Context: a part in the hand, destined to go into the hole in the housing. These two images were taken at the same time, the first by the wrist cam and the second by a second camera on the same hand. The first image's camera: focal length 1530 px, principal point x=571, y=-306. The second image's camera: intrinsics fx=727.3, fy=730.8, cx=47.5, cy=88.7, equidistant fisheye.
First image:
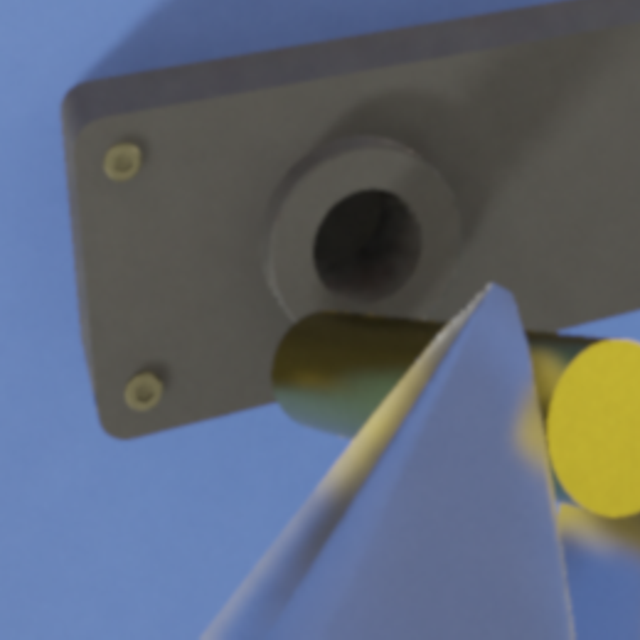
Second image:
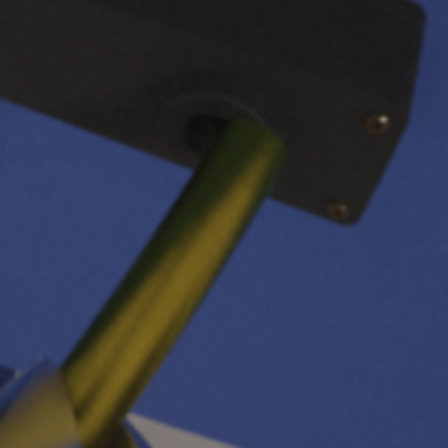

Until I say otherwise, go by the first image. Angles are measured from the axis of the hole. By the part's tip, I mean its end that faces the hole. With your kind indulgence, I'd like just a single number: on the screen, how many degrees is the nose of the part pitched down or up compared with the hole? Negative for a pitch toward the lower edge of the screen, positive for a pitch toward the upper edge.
-13°

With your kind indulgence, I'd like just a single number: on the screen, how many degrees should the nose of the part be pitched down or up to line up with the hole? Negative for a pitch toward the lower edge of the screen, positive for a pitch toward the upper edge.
+13°

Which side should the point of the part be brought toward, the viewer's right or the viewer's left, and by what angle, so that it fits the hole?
The viewer's right, 8°

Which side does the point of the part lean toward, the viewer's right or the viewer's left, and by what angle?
The viewer's left, 8°

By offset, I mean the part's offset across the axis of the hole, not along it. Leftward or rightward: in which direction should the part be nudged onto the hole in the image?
Rightward

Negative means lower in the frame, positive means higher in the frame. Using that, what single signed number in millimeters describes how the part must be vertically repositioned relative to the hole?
+11.8 mm

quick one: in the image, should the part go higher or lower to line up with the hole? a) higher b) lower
a
